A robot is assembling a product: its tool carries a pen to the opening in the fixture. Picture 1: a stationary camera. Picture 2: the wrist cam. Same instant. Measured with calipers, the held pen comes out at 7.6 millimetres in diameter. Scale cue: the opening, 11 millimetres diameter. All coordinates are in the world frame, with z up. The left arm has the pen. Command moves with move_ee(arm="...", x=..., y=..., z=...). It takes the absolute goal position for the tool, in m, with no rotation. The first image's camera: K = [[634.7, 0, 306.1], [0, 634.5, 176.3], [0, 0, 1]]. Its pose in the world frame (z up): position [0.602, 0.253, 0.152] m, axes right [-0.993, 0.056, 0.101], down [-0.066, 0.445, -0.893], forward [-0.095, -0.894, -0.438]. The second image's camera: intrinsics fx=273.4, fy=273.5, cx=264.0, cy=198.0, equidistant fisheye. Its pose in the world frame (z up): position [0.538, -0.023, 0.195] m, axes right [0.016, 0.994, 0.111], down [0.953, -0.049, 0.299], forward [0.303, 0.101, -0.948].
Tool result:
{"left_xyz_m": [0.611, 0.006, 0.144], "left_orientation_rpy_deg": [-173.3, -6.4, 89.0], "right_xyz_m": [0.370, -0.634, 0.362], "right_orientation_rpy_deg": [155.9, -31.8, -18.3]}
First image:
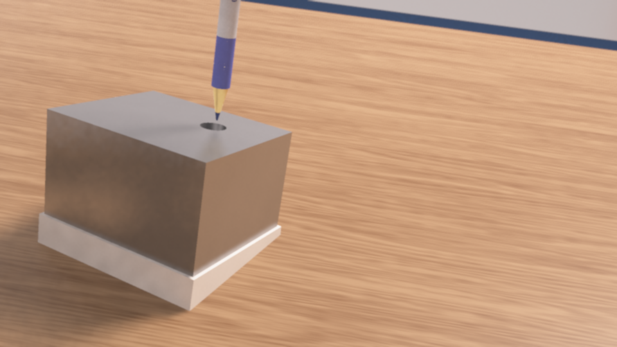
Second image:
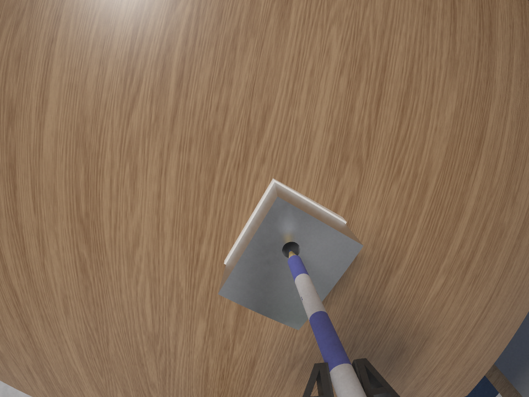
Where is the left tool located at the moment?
[0.611, 0.006, 0.144]
